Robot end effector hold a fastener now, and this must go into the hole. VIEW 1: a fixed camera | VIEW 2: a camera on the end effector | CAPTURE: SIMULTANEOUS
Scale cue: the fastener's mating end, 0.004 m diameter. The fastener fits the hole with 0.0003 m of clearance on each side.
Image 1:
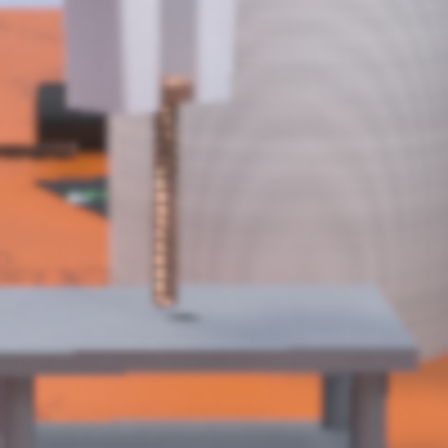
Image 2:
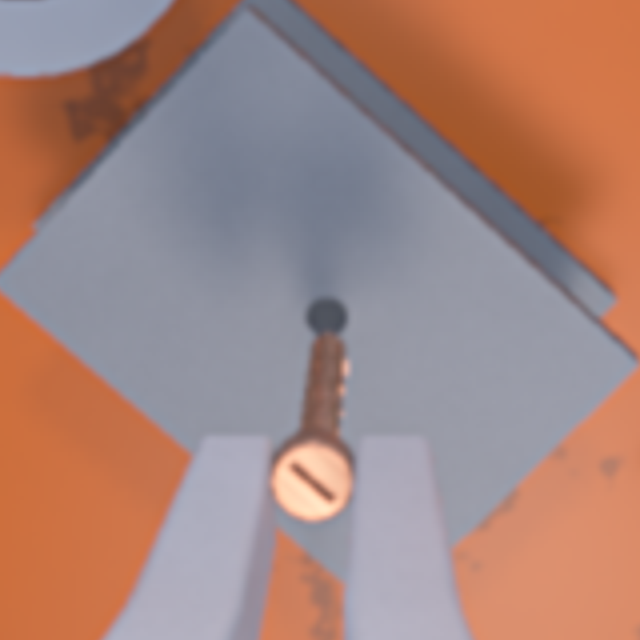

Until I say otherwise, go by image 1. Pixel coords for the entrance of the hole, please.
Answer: (182, 317)
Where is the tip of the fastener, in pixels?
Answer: (164, 303)
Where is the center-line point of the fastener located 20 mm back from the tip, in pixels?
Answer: (165, 157)
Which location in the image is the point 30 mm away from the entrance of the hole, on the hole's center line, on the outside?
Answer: (185, 97)
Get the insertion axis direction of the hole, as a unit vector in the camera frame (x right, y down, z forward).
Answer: [0.01, 0.97, 0.23]
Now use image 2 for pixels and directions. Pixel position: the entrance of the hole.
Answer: (327, 317)
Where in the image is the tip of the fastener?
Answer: (328, 350)
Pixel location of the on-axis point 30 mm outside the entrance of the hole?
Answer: (310, 439)
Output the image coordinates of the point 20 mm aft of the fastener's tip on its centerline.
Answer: (319, 430)
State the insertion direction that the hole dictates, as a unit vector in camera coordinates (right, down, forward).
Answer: [0.00, -0.19, 0.98]
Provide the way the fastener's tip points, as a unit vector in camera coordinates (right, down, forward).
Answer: [-0.01, -0.19, 0.98]
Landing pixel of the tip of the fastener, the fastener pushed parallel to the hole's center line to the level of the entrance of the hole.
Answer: (329, 345)
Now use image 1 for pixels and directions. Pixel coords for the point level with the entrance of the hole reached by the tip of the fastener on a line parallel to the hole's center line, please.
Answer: (164, 314)
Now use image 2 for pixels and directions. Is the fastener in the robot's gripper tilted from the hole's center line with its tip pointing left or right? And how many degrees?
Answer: 0°
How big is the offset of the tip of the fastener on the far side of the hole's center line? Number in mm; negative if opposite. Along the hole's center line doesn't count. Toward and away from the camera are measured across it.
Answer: 3.1
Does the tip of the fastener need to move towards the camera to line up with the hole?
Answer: Yes
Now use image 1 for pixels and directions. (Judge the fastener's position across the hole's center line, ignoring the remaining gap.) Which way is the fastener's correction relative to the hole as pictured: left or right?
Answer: Right
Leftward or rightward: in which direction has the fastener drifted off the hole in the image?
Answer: Leftward
